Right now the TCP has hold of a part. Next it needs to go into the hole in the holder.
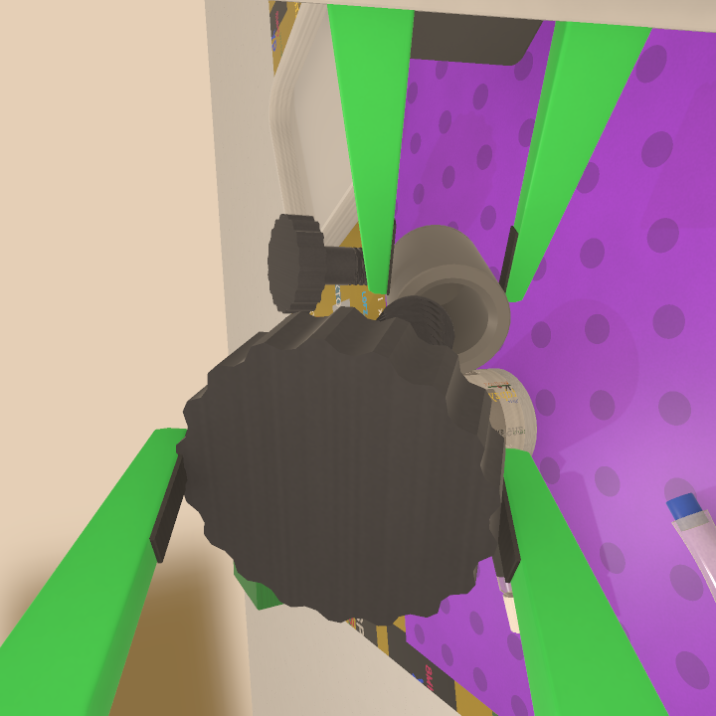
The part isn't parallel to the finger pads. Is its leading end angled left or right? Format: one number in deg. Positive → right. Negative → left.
16
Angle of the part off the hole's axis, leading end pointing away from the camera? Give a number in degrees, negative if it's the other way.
8
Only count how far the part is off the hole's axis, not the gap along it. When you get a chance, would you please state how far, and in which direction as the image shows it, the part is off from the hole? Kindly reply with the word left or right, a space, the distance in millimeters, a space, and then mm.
left 8.7 mm
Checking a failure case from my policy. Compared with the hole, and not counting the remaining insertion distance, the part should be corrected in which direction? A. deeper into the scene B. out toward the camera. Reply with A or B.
A
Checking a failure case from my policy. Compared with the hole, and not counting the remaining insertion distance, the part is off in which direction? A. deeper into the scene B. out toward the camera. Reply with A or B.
B
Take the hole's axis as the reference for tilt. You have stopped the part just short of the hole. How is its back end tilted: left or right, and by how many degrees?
Left, 14°
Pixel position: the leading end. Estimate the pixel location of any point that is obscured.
(416, 332)
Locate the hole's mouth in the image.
(449, 323)
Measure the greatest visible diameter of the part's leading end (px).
73
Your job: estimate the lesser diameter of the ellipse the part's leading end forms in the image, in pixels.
67
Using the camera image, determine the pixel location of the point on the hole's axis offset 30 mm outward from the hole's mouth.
(468, 379)
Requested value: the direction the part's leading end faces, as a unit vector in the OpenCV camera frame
[0.28, -0.38, 0.88]
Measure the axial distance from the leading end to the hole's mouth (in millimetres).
6.7
